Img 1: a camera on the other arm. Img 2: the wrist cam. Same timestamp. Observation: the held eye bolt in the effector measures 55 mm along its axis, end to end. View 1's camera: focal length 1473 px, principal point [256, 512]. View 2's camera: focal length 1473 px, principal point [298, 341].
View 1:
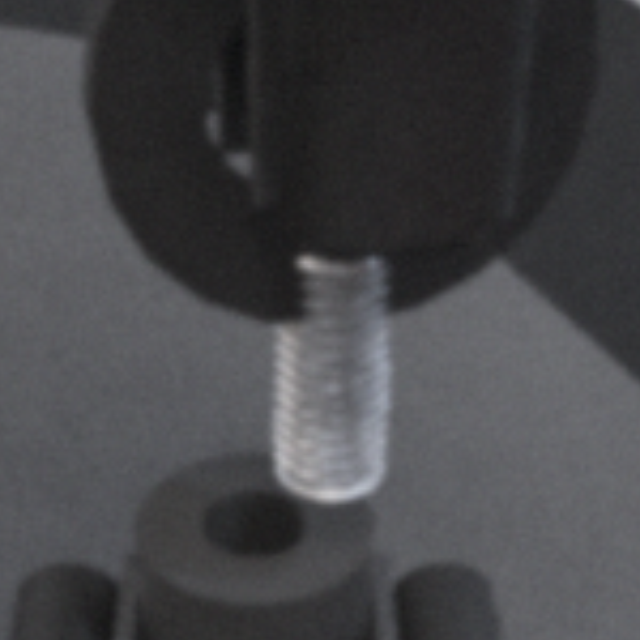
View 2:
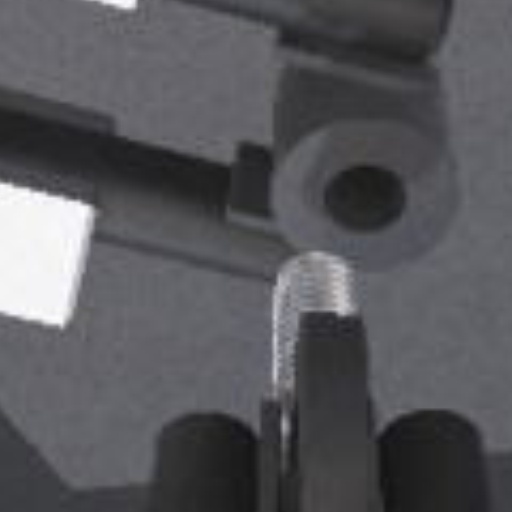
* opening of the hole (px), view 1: [254, 523]
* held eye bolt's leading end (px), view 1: [329, 469]
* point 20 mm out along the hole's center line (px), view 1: [252, 346]
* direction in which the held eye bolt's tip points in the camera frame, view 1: [0.01, 0.78, 0.62]
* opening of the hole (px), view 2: [365, 199]
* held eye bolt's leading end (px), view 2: [317, 283]
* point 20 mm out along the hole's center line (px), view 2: [370, 301]
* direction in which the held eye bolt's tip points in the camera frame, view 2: [0.00, -0.65, 0.76]
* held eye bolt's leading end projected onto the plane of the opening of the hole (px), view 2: [316, 235]
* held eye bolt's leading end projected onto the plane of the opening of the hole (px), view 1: [327, 551]
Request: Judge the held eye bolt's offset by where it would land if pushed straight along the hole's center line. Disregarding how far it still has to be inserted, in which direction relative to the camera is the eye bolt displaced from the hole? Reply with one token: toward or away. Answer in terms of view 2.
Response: away
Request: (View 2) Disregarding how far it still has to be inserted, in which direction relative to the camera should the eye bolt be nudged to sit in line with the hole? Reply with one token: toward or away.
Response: toward
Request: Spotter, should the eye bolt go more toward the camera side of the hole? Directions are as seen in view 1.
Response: No
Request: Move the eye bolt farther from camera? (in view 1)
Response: Yes
